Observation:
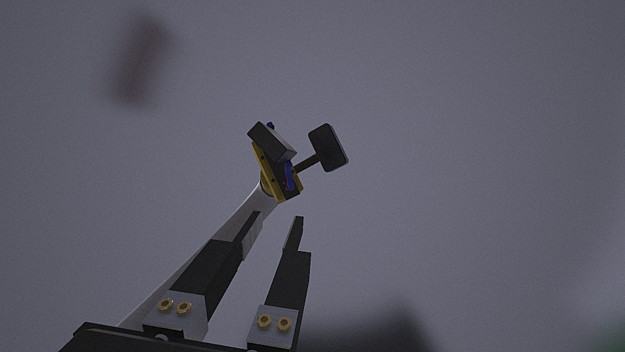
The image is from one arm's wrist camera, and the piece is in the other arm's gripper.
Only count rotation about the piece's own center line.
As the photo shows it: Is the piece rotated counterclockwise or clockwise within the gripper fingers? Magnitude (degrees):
counterclockwise, 18°
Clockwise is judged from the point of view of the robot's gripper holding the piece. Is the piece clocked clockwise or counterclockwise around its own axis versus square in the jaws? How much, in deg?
clockwise, 18°
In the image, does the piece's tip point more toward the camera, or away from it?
toward
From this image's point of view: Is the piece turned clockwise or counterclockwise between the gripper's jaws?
counterclockwise
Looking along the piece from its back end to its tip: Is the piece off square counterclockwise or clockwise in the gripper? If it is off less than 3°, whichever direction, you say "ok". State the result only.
clockwise
